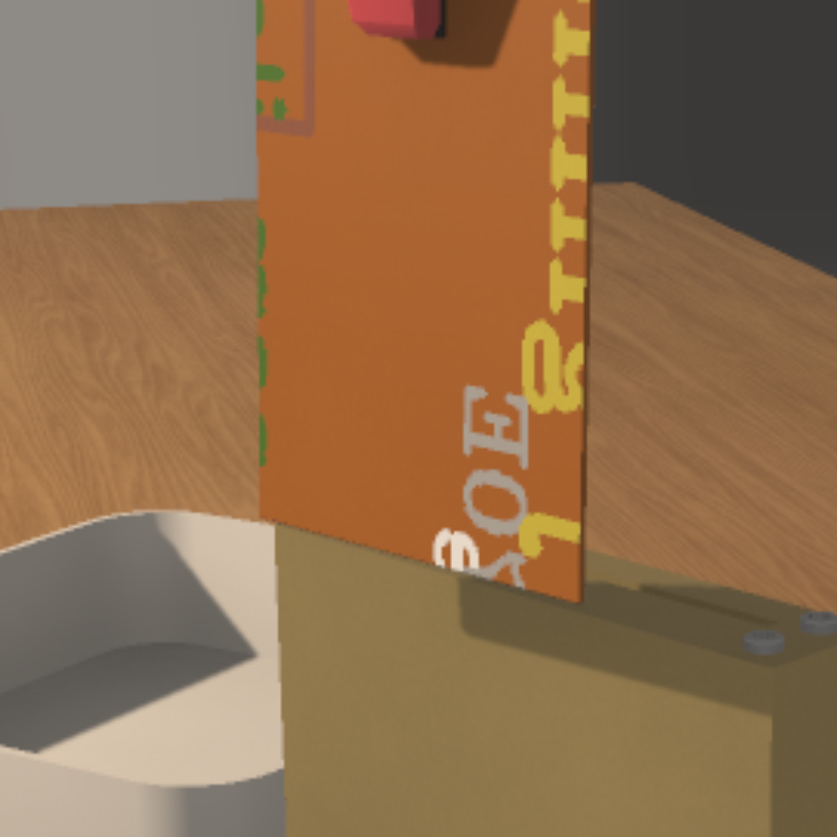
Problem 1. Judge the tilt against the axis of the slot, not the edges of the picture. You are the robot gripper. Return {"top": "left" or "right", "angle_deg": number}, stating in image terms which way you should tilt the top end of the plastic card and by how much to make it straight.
{"top": "left", "angle_deg": 2}
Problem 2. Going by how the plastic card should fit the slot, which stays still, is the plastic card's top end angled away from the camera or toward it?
The top end is angled 2 degrees away from the camera.
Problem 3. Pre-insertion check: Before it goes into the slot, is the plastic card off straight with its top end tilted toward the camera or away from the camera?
Its top end is tilted 2° away from the camera.
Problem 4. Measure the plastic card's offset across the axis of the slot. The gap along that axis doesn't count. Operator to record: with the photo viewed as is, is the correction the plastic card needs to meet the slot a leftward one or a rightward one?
Rightward
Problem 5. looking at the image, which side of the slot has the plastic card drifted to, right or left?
left
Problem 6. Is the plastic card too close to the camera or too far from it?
Too close
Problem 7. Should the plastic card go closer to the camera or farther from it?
Farther
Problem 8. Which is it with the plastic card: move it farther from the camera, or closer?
Move it farther from the camera, 13 mm.
